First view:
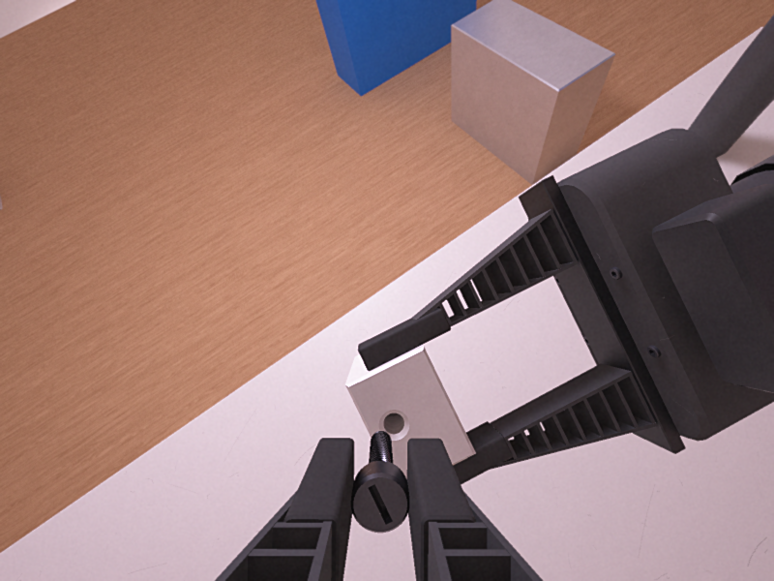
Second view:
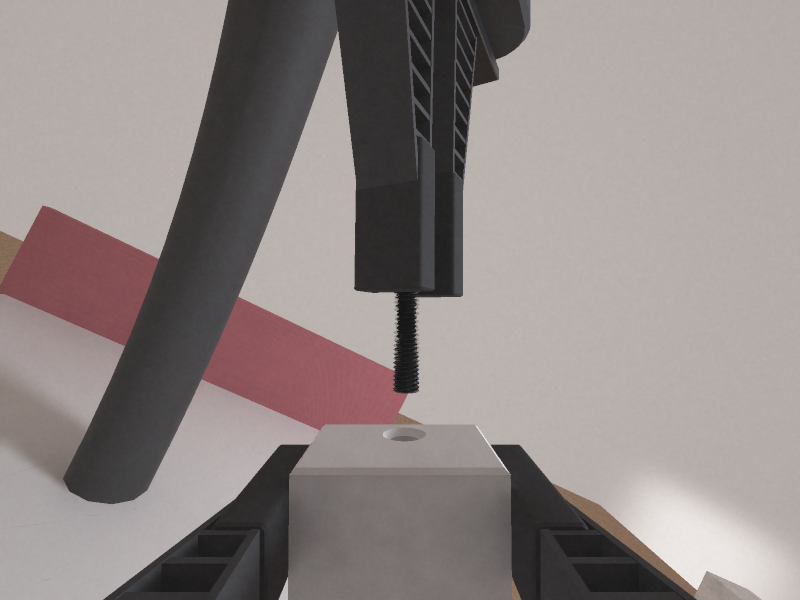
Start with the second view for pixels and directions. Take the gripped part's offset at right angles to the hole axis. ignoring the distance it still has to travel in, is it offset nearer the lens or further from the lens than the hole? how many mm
further from the lens, 5.7 mm
